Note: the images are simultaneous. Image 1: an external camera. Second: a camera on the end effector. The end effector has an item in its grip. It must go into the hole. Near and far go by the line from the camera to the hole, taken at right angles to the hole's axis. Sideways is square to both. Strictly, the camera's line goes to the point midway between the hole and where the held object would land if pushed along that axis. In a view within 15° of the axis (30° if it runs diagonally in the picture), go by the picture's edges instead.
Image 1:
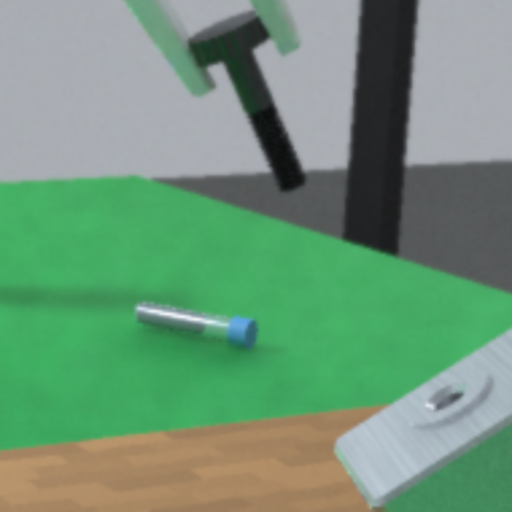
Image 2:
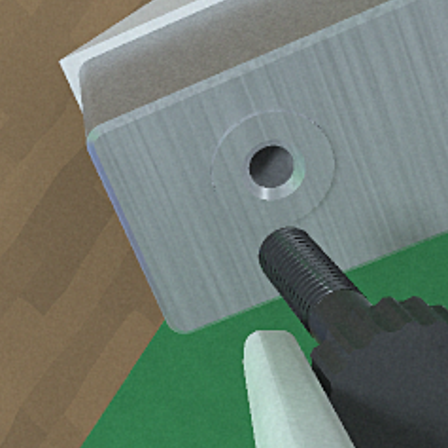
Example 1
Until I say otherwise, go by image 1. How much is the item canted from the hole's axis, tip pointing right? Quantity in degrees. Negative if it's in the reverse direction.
-7
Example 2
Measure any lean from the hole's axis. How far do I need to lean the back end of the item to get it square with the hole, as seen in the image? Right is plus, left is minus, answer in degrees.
-7°
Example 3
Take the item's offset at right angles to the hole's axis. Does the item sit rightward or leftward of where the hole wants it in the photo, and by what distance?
Leftward, 6.0 mm
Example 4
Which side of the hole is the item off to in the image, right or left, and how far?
Left, 6.0 mm
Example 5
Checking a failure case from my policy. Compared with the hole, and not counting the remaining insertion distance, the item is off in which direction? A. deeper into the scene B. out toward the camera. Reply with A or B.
A
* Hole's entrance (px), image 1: [446, 396]
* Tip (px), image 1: [293, 186]
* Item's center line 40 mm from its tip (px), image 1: [228, 34]
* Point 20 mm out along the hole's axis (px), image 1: [407, 331]
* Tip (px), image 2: [285, 253]
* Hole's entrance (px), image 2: [273, 170]
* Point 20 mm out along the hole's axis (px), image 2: [294, 211]
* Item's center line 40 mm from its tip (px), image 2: [403, 395]
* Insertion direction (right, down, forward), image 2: [0.00, -0.40, 0.92]
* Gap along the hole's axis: 62.1 mm
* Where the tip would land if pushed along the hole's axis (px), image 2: [220, 111]
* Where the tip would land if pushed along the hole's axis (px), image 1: [414, 390]
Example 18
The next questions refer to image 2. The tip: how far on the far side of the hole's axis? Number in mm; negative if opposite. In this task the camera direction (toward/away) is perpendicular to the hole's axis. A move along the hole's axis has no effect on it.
-14.9
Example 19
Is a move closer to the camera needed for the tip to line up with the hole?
No
